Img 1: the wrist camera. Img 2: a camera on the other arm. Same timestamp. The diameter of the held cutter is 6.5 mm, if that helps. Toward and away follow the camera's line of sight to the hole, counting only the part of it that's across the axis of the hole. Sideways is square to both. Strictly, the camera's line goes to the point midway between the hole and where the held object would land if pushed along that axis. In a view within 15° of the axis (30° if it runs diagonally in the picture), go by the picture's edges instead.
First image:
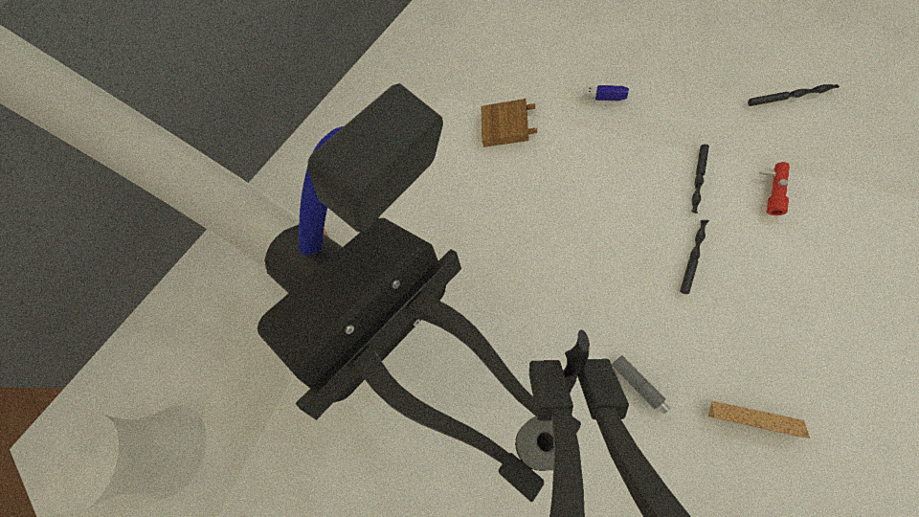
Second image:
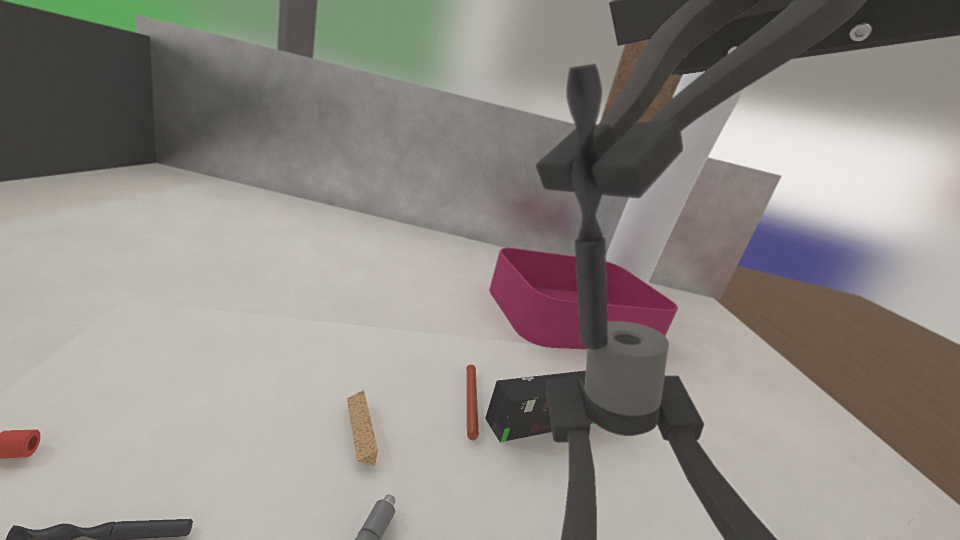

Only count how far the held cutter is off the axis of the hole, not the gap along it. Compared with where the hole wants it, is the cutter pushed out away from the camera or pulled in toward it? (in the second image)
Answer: Pulled in
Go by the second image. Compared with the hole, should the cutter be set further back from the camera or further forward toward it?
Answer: Further back
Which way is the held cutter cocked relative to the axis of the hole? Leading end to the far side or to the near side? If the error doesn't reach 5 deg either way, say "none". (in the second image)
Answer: Far side
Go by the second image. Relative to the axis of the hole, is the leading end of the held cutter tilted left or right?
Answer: Right
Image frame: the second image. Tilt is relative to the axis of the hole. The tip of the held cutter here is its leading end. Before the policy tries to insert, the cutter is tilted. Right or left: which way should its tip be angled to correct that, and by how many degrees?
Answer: Left, 5 degrees
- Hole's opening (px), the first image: (546, 441)
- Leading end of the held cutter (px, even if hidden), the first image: (549, 412)
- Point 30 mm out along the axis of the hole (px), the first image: (561, 435)
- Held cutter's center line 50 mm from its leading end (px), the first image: (575, 358)
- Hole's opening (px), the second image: (627, 337)
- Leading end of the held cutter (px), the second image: (594, 343)
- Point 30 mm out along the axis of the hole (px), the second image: (639, 221)
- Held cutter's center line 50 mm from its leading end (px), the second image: (585, 130)
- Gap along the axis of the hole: 1 mm
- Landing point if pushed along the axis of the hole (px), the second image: (593, 346)
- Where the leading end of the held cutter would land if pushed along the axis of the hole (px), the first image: (549, 412)
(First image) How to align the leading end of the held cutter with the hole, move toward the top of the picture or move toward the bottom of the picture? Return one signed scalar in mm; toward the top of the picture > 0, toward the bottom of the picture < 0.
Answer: -10
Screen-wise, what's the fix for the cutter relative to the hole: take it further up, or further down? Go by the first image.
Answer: Take it further down on the screen.
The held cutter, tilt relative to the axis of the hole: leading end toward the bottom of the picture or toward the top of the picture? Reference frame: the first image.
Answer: Down
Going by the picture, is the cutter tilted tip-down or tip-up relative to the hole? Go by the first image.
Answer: tip-down
